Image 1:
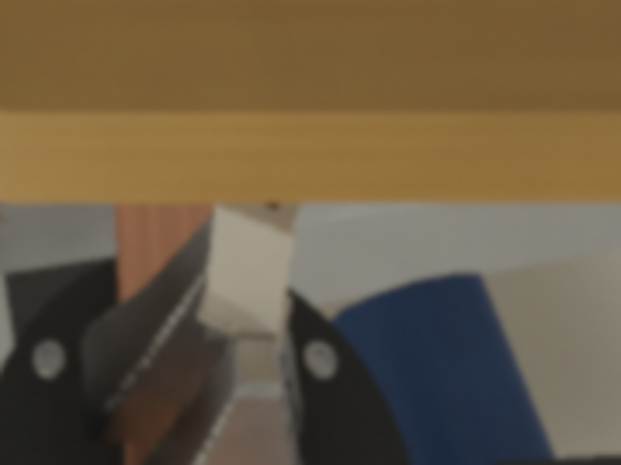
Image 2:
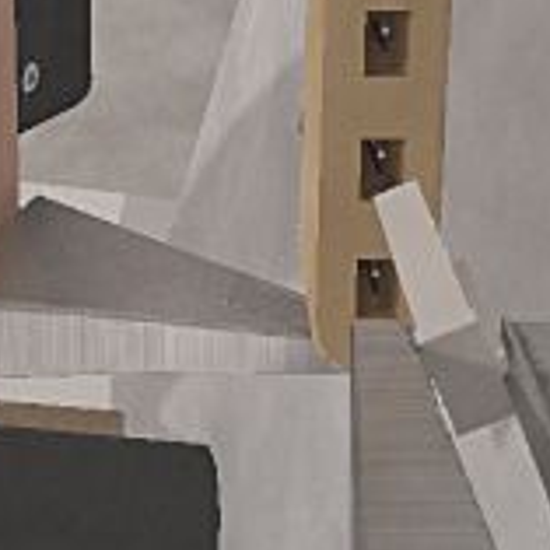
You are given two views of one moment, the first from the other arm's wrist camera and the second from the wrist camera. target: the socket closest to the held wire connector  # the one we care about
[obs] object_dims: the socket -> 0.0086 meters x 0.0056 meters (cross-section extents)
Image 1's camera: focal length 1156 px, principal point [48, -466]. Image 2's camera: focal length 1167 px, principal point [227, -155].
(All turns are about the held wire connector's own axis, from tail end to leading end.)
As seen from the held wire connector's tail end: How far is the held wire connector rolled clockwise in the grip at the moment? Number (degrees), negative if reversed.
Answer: -24

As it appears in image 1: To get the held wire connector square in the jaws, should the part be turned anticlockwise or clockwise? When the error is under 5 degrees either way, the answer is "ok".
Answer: Anticlockwise
